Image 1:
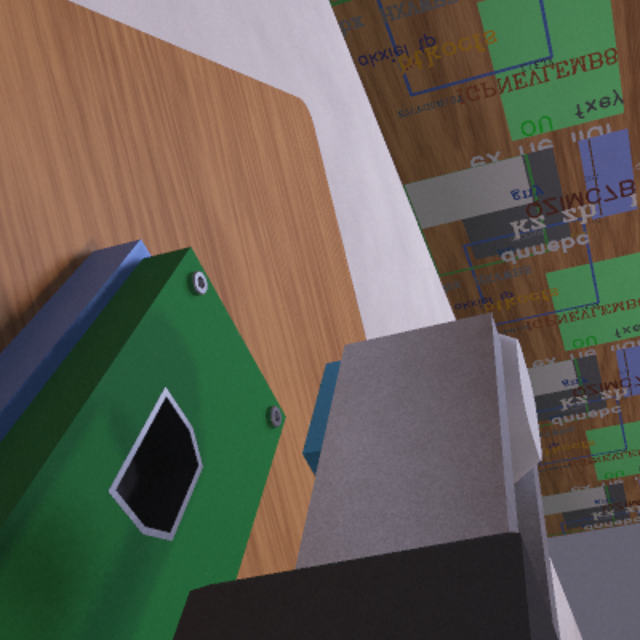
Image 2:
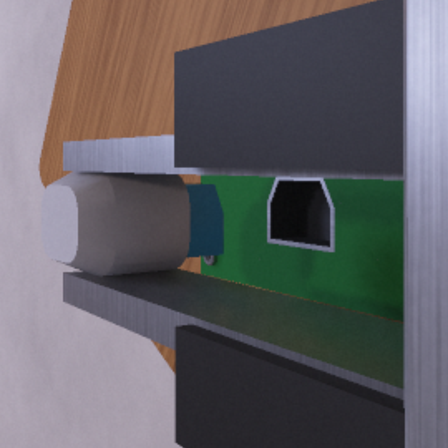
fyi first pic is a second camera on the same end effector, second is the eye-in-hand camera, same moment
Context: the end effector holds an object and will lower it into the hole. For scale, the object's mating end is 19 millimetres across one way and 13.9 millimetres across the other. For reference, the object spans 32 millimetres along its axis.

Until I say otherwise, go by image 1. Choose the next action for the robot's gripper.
It's lined up and straight, so push it straight in.
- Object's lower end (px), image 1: [330, 436]
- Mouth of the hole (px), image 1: [164, 469]
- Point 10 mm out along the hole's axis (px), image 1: [220, 458]
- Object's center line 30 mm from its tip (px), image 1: [517, 400]
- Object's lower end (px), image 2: [196, 216]
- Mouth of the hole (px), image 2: [298, 211]
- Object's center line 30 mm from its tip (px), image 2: [67, 222]
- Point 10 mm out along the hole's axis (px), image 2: [265, 213]
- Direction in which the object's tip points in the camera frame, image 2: [0.87, 0.00, 0.49]
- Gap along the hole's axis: 0.0289 m
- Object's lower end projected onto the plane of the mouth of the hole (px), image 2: [298, 211]
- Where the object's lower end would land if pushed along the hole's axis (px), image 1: [164, 469]
